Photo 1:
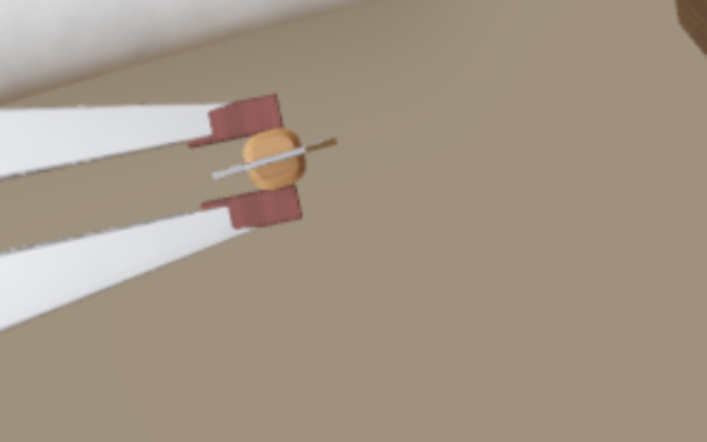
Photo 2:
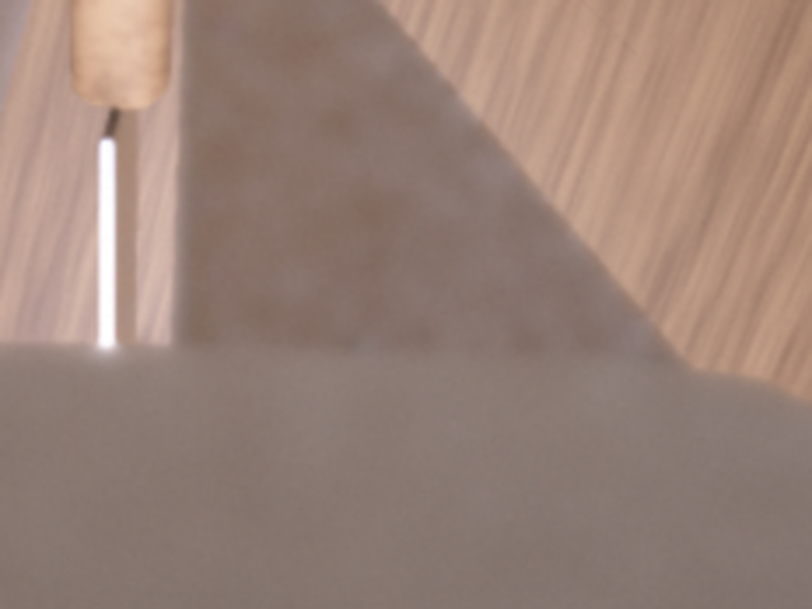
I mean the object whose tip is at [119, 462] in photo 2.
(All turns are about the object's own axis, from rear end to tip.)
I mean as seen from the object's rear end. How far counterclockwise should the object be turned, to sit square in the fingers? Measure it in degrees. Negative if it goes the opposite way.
5
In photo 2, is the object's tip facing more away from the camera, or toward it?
Away
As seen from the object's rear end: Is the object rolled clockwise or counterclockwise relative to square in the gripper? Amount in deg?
Clockwise, 5 deg
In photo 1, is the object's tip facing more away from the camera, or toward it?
Toward
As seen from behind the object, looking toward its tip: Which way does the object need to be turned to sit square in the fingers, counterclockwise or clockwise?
Counterclockwise
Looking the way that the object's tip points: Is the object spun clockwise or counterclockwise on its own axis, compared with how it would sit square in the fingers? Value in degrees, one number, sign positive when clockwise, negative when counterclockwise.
5
